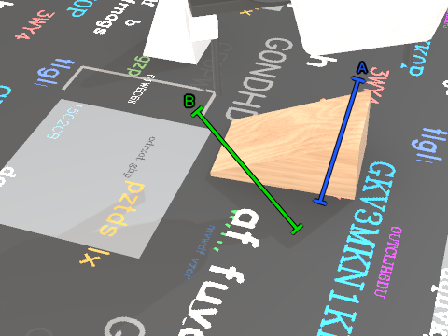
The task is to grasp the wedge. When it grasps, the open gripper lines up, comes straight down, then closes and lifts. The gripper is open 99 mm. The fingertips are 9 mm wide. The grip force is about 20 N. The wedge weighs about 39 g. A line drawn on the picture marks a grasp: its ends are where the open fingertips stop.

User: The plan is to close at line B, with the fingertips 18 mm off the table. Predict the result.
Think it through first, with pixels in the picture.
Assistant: Open fingertips: [197, 111] and [297, 229]
Way in: clear.
Between the pads: nothing. They close 7 mm short of it.
Answer: The fingers miss it, and close on air.
